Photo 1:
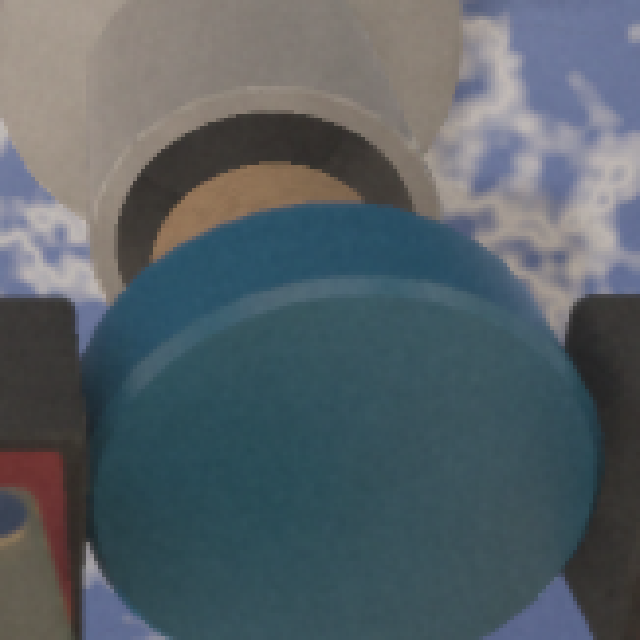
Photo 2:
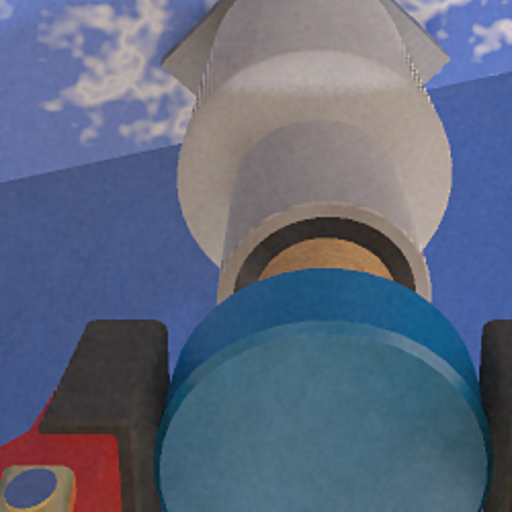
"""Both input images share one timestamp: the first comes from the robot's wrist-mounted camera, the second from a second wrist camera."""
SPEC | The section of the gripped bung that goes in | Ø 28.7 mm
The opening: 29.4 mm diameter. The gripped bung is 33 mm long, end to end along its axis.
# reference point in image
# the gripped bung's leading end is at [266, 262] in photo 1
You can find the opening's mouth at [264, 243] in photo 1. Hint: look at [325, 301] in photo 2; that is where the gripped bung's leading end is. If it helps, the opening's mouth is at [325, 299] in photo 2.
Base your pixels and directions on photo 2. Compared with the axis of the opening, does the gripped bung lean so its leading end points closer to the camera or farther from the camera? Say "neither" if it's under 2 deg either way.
neither
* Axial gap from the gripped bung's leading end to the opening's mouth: 2.0 mm
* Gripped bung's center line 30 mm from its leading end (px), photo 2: [324, 452]
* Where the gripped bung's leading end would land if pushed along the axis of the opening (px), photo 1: [263, 251]
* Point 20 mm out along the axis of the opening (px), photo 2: [331, 388]
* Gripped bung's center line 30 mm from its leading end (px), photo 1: [332, 472]
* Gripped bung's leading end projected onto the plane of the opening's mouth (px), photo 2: [325, 294]
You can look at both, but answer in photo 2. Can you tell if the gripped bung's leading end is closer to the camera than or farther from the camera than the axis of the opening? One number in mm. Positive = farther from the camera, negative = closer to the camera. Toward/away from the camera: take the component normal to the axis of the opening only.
-1.0
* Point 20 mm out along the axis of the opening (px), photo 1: [292, 368]
